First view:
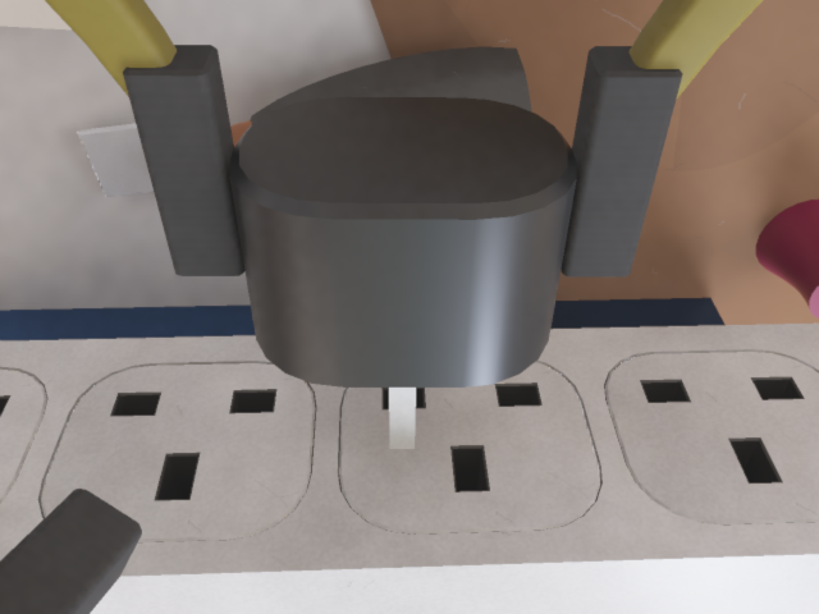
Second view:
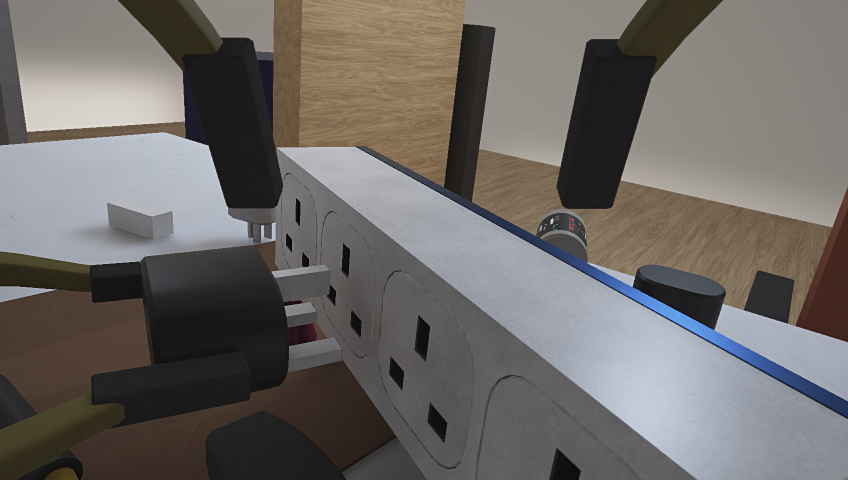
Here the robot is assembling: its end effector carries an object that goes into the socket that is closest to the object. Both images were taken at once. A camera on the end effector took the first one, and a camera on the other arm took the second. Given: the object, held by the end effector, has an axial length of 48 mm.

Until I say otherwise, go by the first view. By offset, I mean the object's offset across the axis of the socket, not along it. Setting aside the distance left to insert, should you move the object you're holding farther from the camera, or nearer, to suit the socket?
Farther

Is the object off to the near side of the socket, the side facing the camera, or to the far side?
near

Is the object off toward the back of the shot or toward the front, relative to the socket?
Toward the front

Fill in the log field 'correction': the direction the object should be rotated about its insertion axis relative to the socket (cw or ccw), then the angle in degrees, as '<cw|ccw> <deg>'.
ccw 2

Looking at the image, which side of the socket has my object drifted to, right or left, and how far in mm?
Left, 11.5 mm
